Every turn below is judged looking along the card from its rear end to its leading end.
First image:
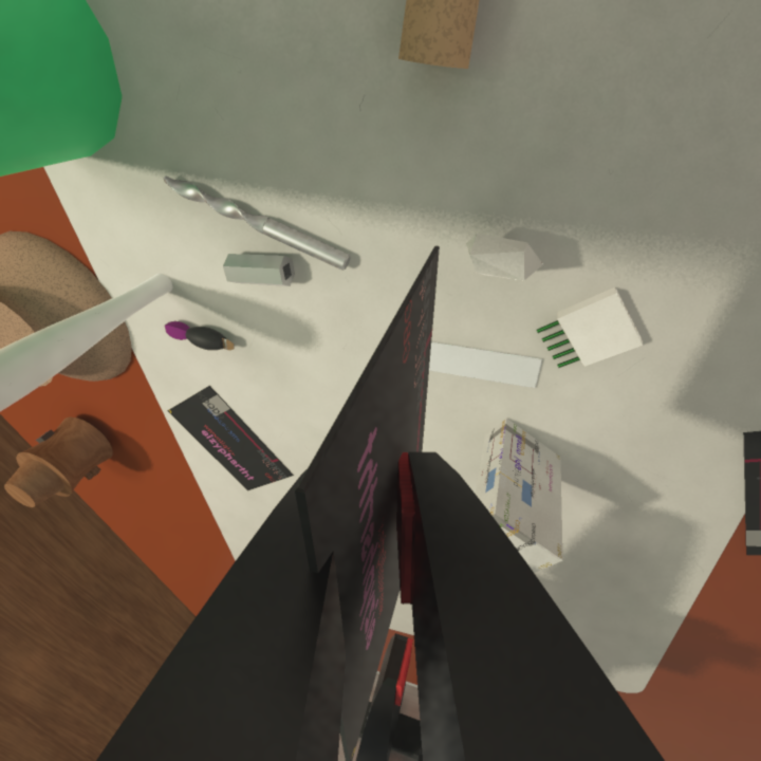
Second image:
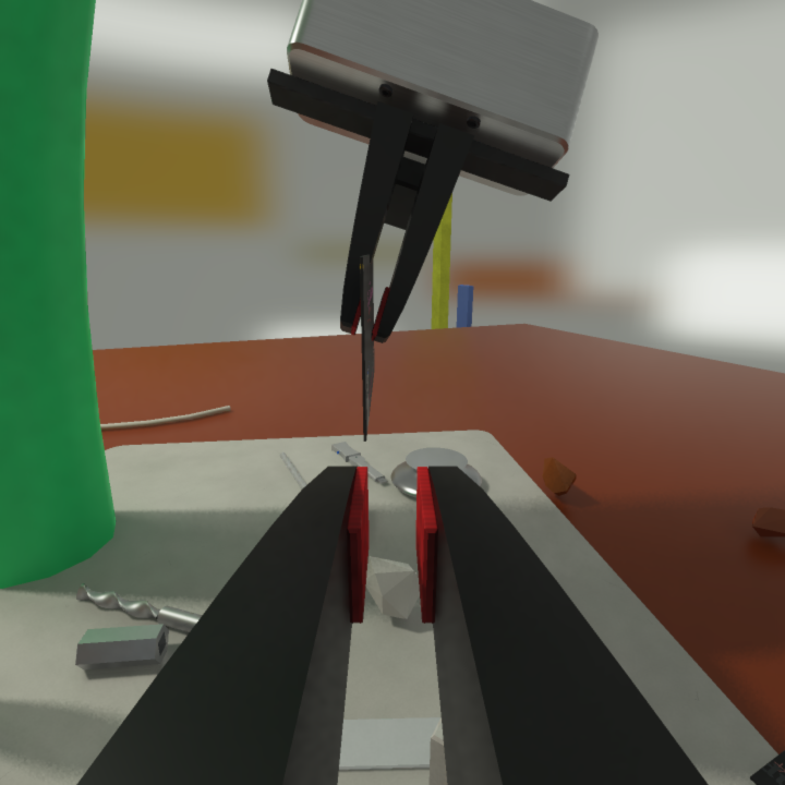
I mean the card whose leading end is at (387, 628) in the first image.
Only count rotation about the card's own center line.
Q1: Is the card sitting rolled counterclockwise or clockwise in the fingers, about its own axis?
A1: Clockwise
